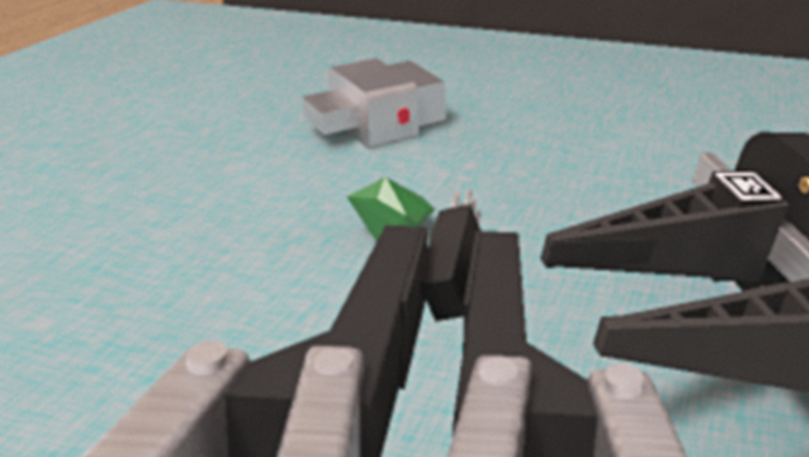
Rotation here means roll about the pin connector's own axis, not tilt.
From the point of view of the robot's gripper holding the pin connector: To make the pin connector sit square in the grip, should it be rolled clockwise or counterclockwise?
clockwise

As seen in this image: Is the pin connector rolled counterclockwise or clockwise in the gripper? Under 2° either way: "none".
counterclockwise

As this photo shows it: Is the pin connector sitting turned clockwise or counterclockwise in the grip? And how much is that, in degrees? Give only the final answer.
21° counterclockwise

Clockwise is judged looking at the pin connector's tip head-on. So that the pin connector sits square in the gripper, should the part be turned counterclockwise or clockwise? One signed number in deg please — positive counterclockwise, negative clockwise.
21
